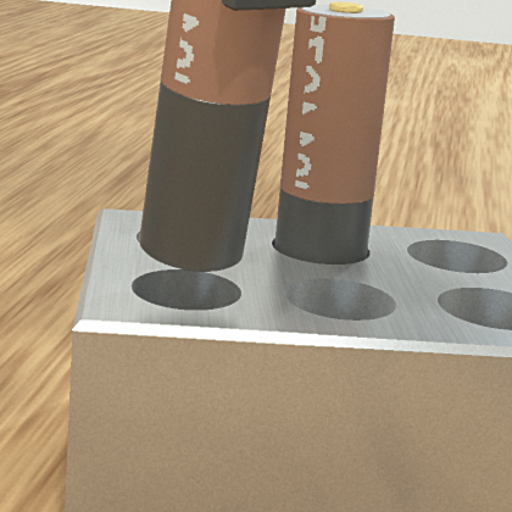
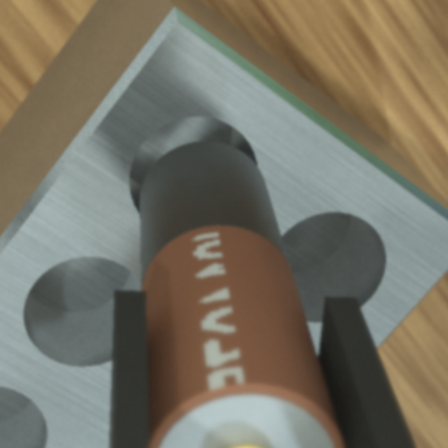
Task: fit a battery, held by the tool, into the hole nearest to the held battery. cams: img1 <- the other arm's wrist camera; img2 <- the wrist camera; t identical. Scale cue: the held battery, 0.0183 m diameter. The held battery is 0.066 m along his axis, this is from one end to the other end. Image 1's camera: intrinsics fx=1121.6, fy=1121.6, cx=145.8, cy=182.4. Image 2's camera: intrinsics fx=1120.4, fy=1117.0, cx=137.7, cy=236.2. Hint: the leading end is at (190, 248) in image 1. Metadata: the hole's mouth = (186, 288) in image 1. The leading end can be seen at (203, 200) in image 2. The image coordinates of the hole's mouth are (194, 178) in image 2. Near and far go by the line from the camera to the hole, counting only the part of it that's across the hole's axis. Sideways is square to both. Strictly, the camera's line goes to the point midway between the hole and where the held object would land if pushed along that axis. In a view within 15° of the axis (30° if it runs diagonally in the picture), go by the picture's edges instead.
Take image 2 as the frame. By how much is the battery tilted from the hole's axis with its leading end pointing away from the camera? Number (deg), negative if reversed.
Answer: +4
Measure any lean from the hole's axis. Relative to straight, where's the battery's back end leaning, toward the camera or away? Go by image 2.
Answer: It's leaning toward the camera.
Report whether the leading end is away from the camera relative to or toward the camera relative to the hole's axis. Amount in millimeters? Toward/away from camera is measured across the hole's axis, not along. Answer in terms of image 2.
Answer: Away, 0.3 mm
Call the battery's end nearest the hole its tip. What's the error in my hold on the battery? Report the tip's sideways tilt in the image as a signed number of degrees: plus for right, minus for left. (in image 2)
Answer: 7°
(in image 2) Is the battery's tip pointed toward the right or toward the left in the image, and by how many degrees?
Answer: Toward the right, 7°
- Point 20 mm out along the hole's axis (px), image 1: (194, 179)
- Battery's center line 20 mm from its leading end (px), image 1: (207, 141)
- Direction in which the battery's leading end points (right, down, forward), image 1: [-0.12, 0.91, 0.39]
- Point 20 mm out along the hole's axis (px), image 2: (221, 234)
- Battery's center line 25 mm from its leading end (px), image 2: (215, 277)
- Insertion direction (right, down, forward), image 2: [-0.14, -0.42, 0.90]
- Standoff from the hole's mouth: 7.5 mm
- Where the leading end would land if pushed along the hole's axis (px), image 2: (193, 180)
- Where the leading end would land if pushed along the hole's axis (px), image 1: (187, 288)
